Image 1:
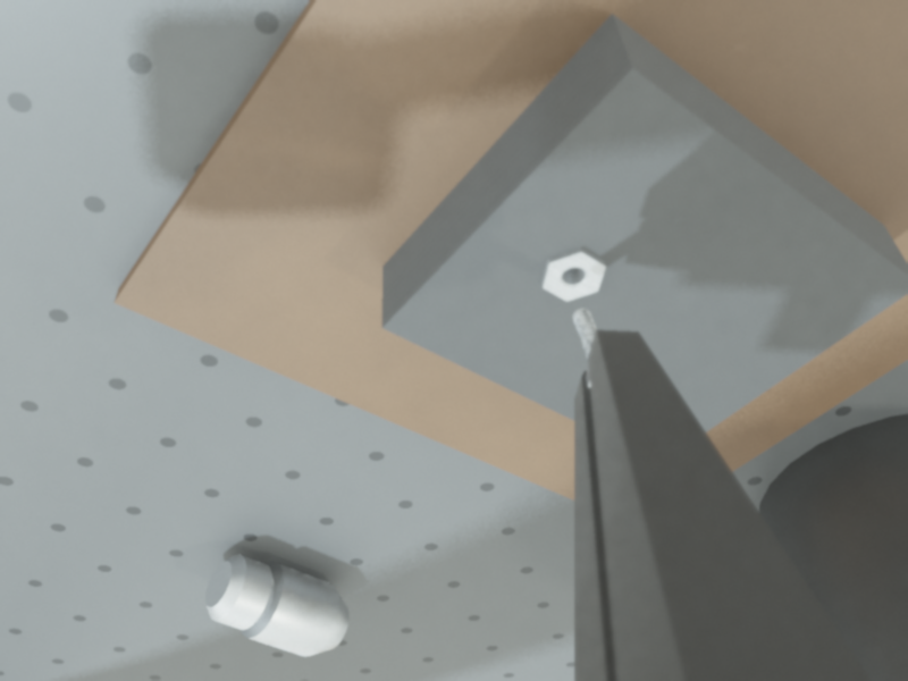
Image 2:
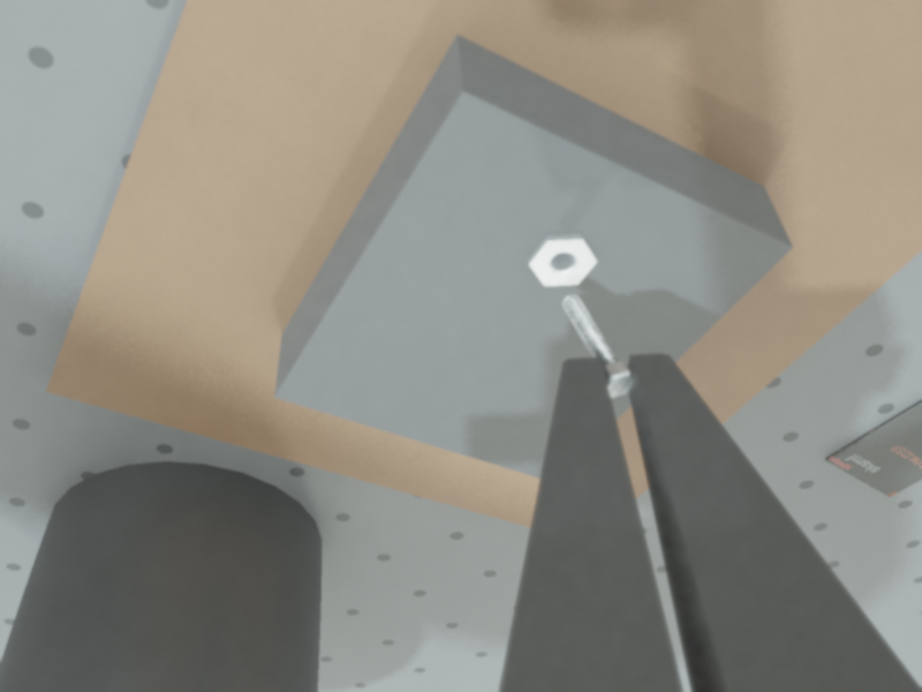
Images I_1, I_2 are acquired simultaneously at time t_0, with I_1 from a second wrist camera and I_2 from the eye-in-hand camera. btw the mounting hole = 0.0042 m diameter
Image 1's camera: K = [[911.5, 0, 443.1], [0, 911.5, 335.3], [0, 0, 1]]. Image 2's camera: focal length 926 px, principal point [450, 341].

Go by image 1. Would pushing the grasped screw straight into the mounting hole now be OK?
Not yet. Tilt the grasped screw's rear end 4° left and 14° to the far side, pivoting on its leading end. Then guide it straight in.
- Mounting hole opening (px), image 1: [574, 277]
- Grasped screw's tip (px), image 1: [581, 315]
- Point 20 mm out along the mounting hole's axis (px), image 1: [592, 361]
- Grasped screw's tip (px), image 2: [570, 301]
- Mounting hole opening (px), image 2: [563, 263]
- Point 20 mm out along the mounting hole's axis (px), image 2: [580, 348]
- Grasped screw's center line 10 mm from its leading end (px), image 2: [595, 343]
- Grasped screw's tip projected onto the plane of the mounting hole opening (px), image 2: [563, 262]
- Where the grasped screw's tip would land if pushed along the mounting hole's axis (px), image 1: [573, 277]
